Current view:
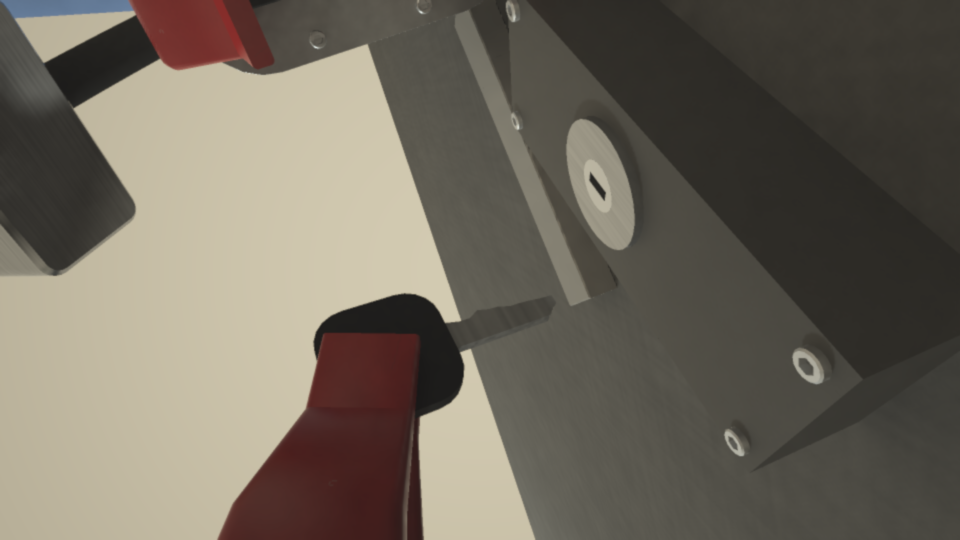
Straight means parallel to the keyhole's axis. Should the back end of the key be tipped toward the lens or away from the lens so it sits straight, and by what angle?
Away from the lens, 12°
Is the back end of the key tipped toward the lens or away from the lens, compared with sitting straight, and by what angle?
Toward the lens, 12°
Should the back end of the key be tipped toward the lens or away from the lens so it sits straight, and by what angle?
Away from the lens, 12°
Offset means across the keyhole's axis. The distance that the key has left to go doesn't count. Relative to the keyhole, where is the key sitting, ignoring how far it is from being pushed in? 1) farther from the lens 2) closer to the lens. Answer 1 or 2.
2
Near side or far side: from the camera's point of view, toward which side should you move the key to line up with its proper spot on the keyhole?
Far side
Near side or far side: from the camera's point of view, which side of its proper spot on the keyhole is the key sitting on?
Near side
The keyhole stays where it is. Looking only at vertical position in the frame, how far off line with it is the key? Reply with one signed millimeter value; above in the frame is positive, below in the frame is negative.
-20.8 mm
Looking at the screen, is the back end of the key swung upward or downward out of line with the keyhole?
upward
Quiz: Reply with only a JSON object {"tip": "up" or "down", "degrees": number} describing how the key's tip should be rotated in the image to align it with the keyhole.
{"tip": "up", "degrees": 3}
